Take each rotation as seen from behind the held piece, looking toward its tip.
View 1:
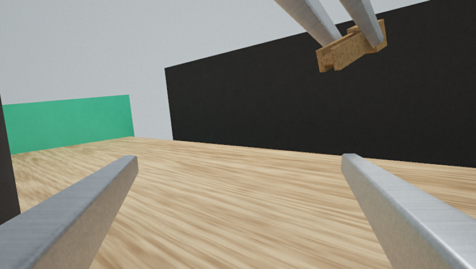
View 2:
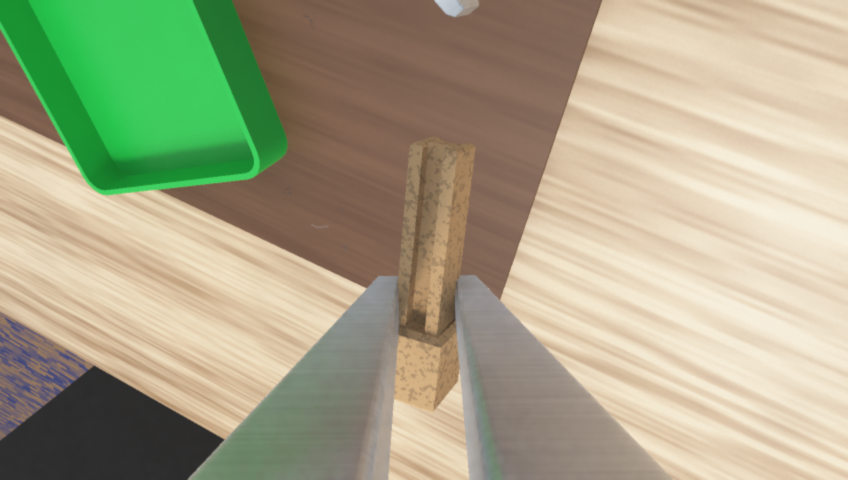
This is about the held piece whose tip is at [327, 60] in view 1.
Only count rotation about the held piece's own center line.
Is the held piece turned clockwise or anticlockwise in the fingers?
Anticlockwise
